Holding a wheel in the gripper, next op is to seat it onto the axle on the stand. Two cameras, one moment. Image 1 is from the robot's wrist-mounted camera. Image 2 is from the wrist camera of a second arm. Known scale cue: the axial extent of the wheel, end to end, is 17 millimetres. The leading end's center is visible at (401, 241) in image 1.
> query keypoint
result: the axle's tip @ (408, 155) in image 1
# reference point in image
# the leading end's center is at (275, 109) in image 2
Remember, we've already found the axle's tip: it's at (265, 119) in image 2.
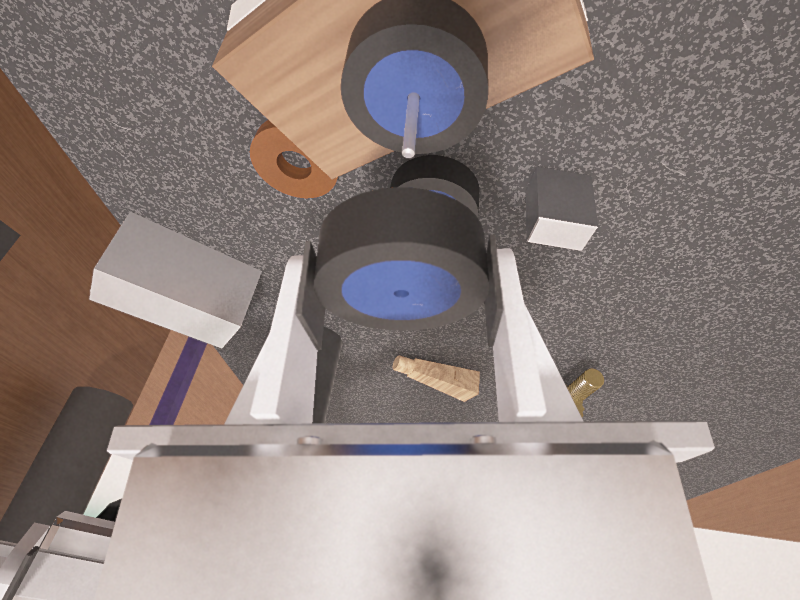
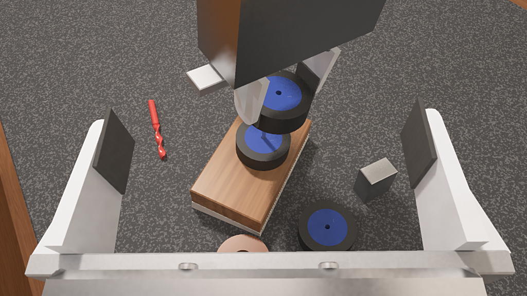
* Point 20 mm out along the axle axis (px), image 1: (402, 210)
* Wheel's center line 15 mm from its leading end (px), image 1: (401, 288)
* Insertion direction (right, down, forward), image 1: [0.08, -0.88, 0.48]
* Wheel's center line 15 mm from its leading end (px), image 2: (278, 94)
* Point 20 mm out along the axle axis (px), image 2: (267, 102)
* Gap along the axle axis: 23.0 mm
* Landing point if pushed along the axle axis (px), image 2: (272, 128)
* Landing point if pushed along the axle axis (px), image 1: (407, 180)
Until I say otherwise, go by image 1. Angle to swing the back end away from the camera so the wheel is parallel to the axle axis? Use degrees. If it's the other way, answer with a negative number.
1
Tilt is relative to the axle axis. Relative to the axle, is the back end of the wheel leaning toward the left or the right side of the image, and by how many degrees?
Toward the right side, 4 degrees
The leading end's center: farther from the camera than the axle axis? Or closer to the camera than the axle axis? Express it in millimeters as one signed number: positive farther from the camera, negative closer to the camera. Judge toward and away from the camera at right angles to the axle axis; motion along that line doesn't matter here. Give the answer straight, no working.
9.9
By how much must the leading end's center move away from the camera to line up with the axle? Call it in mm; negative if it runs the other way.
-9.9
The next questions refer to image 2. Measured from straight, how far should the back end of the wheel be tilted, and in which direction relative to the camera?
3°, toward the camera
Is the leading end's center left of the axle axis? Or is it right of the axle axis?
Right
